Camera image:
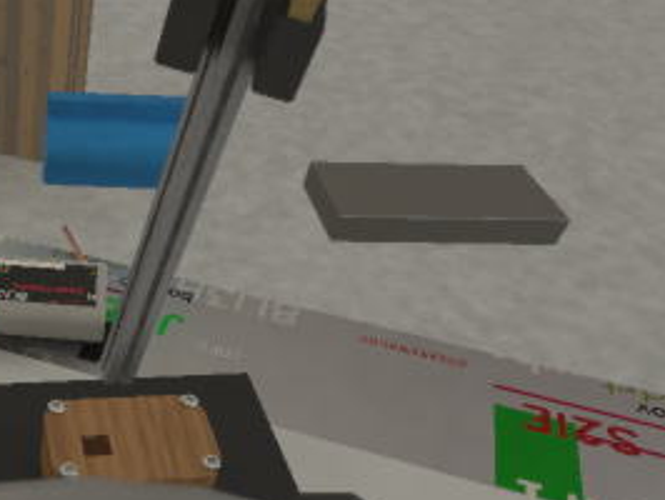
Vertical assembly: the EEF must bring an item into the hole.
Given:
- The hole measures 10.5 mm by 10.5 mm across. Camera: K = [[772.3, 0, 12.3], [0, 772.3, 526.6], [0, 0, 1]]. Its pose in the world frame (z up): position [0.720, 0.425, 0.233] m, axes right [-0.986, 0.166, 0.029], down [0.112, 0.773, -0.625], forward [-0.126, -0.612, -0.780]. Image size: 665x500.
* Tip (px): (115, 373)
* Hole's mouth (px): (96, 444)
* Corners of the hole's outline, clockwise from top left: (80, 435), (107, 434), (112, 453), (84, 455)
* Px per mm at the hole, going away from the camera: 1.9
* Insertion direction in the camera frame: [-0.03, 0.62, 0.78]
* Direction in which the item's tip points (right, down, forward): [-0.15, 0.56, 0.81]
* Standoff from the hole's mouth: 29.5 mm
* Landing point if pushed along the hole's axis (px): (105, 434)
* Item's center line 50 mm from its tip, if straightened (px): (137, 243)
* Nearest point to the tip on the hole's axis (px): (106, 384)
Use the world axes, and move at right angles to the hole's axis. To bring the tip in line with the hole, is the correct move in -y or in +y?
+y
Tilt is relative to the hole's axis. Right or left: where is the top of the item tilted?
right
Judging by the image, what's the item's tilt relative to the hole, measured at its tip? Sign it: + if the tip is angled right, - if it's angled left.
-8°
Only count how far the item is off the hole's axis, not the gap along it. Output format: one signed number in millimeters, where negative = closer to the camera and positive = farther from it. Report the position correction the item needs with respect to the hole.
-6.1
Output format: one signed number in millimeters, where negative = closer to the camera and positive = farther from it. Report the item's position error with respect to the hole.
6.1
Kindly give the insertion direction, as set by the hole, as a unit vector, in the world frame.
[0.00, 0.00, -1.00]
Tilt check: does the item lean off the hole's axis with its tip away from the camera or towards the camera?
Away
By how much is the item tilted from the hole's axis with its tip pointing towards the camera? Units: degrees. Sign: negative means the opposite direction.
-3
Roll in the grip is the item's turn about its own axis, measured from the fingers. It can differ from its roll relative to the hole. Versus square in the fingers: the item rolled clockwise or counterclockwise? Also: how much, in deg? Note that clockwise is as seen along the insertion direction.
Hard to tell from this view: probably between 4° clockwise and 28° counterclockwise. I'd look again from closer, or from another side.
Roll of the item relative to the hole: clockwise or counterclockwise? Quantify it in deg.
Can't tell exactly from this view: probably between 7° clockwise and 24° counterclockwise. A closer look or another angle would help.
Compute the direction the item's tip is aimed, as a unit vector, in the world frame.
[0.11, -0.09, -0.99]
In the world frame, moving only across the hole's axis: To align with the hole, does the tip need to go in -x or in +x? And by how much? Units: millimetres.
+x, 4.6 mm
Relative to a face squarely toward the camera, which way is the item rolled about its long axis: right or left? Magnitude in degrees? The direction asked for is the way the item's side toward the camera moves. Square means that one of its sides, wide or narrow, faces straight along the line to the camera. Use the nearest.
Can't tell exactly from this view: probably between 14° right and 45° right. A closer look or another angle would help.
